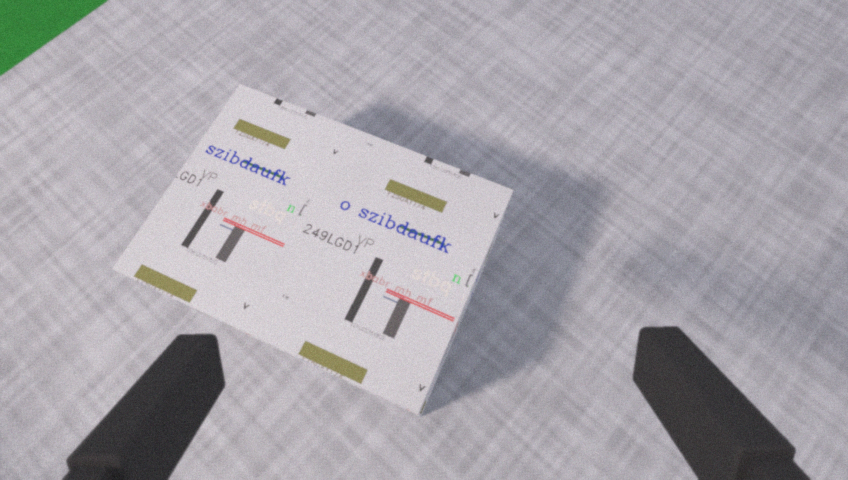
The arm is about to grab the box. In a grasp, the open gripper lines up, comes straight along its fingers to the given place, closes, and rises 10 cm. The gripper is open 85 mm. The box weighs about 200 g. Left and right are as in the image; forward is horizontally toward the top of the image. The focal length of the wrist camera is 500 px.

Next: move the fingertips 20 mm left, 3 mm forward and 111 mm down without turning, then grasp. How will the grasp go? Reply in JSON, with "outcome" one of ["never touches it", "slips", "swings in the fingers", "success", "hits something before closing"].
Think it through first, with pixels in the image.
Open fingertips: (279, 385) and (483, 382)
Their height above the table: 35 mm
Way in: clear.
The fingers overlap it by 25 mm from their tips.
They meet a corner or a slope.
That's too steep for friction to hold.
Answer: {"outcome": "slips"}

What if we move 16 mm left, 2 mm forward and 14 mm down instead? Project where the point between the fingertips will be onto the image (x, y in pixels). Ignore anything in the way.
(361, 355)

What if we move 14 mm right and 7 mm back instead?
(498, 391)

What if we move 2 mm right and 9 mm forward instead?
(438, 315)

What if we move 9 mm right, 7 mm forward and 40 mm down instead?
(459, 349)
